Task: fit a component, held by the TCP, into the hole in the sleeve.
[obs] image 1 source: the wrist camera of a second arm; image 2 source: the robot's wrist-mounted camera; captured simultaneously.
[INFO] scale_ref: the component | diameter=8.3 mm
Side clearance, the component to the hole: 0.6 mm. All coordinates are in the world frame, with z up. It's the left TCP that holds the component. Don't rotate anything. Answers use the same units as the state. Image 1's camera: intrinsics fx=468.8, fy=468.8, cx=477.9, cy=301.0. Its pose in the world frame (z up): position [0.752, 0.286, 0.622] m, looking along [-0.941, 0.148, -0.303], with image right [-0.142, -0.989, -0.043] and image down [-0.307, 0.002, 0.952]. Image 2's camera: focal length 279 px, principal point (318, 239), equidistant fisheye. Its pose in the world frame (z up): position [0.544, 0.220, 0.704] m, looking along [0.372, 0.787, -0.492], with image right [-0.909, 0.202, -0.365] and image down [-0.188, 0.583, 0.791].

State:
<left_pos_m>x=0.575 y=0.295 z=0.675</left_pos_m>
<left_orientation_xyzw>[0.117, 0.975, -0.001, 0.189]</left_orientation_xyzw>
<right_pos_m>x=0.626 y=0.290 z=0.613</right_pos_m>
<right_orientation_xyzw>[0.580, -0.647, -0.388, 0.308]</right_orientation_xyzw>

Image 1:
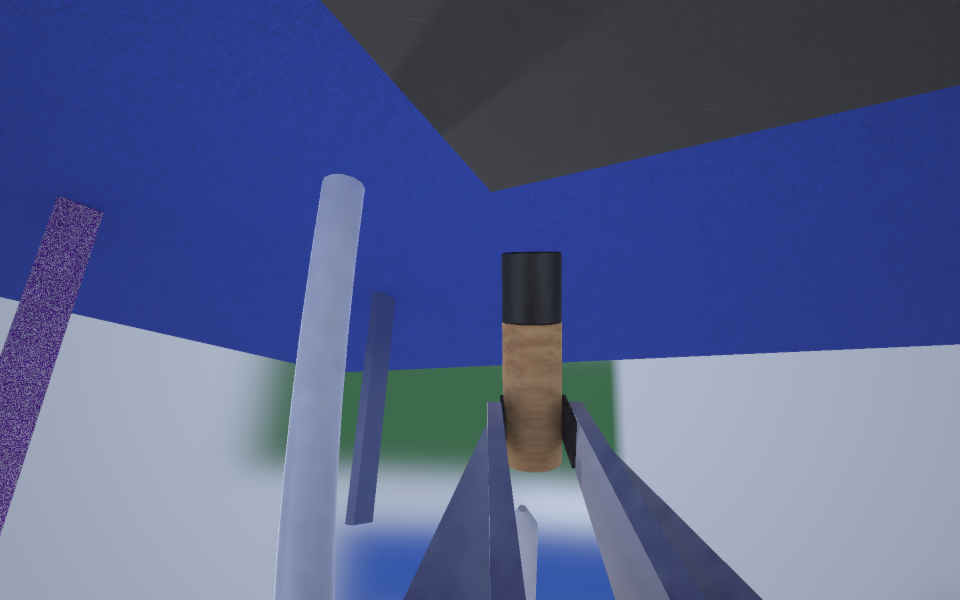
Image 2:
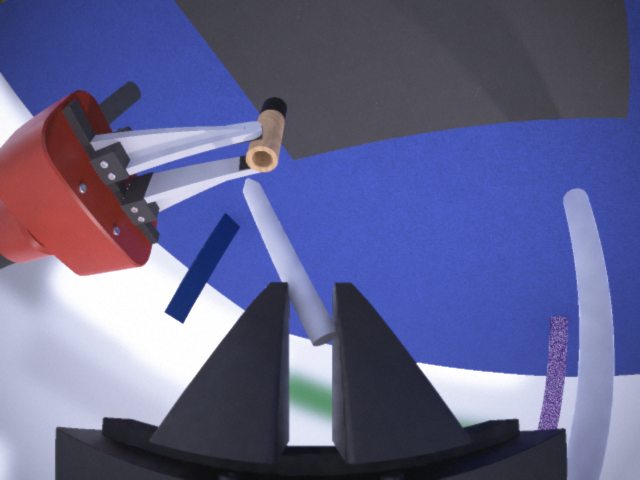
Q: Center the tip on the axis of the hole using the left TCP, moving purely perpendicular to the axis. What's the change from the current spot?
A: x=-0.006 y=-0.002 z=-0.002
